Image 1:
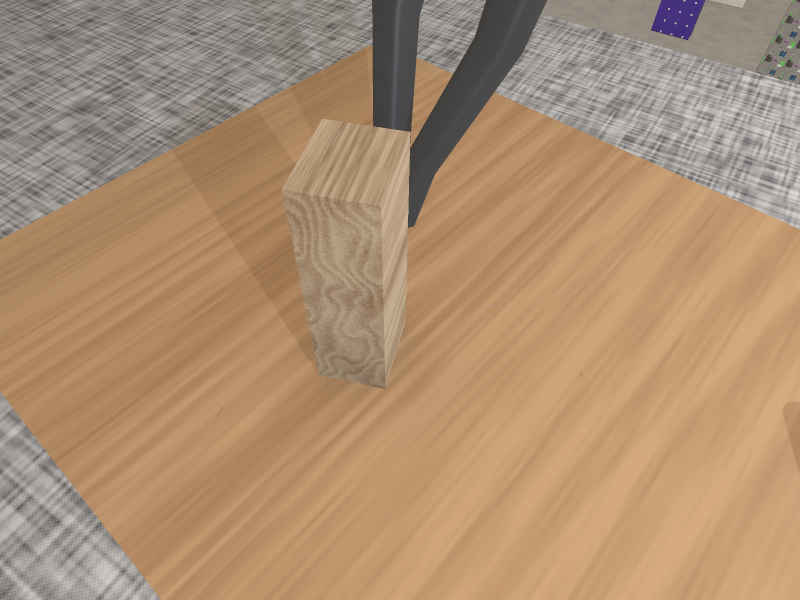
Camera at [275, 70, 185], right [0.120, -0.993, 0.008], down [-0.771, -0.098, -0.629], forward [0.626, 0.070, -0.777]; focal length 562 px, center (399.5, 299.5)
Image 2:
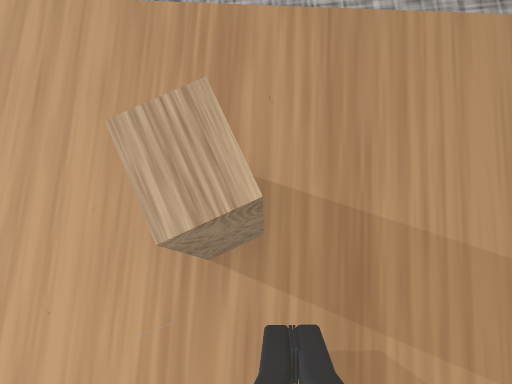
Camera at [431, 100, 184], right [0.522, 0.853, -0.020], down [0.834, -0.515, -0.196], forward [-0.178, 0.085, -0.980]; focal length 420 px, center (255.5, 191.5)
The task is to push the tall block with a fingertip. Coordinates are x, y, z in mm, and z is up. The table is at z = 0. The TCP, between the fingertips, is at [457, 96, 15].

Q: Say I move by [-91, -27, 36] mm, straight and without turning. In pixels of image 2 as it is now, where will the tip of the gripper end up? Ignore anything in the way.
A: [82, 157]

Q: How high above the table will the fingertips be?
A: 51 mm

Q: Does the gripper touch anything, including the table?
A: Yes
